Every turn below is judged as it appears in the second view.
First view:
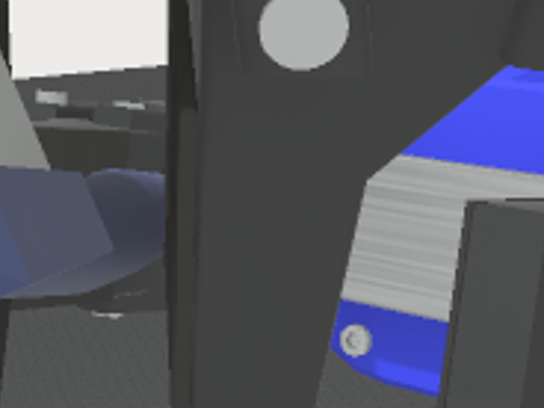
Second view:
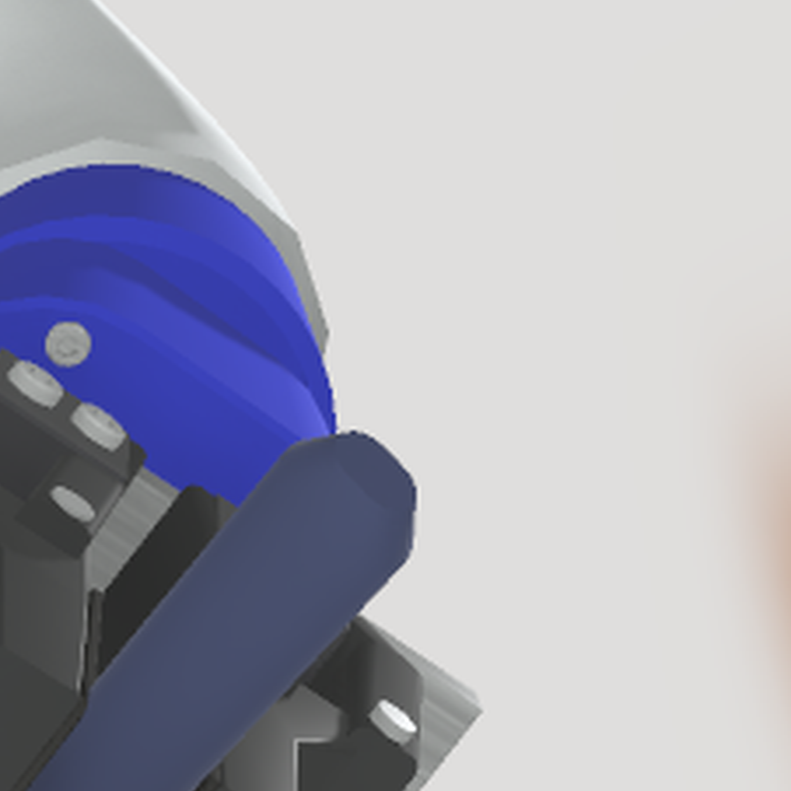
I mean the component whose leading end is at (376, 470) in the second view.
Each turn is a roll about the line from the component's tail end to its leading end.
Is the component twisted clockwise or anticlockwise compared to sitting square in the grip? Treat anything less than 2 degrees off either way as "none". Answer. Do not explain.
clockwise

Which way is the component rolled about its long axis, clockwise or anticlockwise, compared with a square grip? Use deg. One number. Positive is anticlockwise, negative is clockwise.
-23.3

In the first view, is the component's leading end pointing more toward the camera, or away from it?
away
